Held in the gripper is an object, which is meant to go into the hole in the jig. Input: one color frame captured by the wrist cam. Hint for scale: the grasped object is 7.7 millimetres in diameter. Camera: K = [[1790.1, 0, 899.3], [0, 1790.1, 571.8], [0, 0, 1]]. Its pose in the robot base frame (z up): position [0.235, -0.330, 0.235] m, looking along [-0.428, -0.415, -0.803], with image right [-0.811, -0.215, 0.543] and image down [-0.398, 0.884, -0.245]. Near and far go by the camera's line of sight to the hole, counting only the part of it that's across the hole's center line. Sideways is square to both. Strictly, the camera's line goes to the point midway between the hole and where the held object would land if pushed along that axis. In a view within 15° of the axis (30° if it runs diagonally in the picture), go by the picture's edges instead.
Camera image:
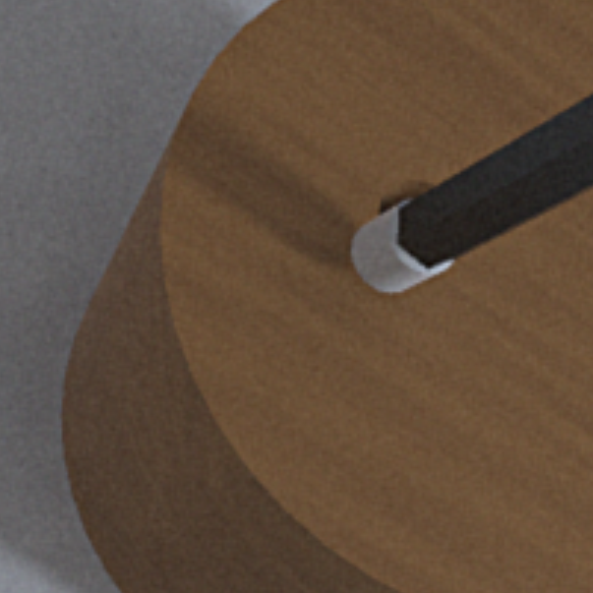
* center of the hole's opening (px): (422, 220)
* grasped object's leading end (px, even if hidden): (382, 259)
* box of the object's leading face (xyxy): [356, 232, 406, 285]
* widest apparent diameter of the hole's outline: 92 px
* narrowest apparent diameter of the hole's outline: 75 px
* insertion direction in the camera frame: [-0.54, 0.24, 0.80]
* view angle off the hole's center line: 31°
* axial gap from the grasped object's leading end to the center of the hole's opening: 2.9 mm
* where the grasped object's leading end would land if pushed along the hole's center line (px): (373, 269)
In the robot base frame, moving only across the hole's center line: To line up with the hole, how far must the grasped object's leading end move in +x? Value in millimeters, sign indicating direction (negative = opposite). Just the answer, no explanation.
-2.8
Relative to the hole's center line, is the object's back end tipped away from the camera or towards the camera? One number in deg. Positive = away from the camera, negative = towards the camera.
-1
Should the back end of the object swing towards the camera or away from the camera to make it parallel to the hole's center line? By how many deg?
away, 1°
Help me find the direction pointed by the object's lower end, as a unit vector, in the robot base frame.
[0.18, -0.06, -0.98]
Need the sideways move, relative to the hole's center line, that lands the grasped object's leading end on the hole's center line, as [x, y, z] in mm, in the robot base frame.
[-2.8, -8.1, 0.0]
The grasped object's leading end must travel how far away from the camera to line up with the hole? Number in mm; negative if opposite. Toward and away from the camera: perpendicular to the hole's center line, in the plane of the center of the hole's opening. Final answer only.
8.6
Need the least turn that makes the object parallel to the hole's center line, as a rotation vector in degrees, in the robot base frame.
[3, 10, 0]
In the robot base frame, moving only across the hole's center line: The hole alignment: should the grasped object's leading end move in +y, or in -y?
-y
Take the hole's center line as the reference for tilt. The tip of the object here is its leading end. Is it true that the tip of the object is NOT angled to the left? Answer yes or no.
no
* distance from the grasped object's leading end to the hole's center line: 8.6 mm
